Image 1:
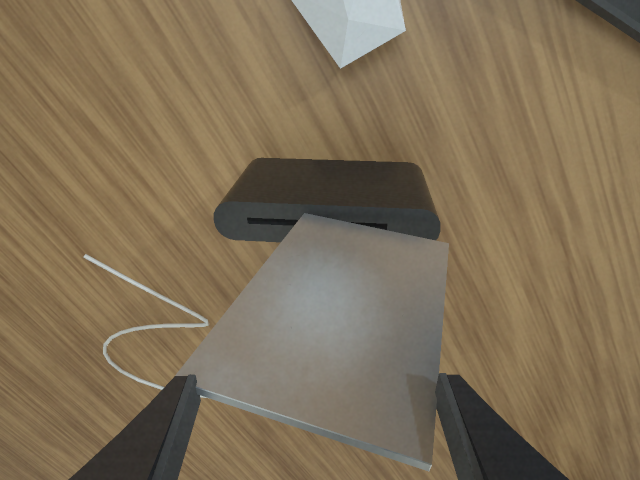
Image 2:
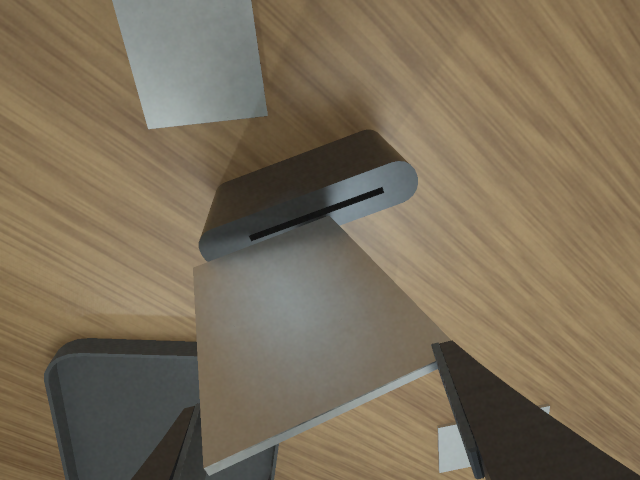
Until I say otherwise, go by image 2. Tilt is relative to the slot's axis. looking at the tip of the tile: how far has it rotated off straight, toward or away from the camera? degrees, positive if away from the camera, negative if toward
+3°

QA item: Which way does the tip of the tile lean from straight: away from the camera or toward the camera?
The tip leans 3° away from the camera.

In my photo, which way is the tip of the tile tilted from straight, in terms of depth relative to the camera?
Away from the camera

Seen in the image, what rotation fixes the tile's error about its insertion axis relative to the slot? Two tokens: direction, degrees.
anticlockwise 4

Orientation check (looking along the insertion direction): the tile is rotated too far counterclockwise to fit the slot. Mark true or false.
False

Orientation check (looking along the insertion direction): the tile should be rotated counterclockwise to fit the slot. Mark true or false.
True

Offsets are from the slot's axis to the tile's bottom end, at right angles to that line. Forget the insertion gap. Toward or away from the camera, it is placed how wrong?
Too far away from the camera

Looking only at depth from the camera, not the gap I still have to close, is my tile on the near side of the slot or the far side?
It's on the far side.

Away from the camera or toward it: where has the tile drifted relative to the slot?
Away from it

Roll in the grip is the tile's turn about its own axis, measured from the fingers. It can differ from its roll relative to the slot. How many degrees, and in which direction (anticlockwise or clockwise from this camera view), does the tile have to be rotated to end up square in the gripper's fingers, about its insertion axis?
4°, anticlockwise

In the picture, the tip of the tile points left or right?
left

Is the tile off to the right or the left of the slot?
It's off to the left.

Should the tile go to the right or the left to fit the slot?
It should go to the right.

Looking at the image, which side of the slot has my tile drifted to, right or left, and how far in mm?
Left, 23.1 mm
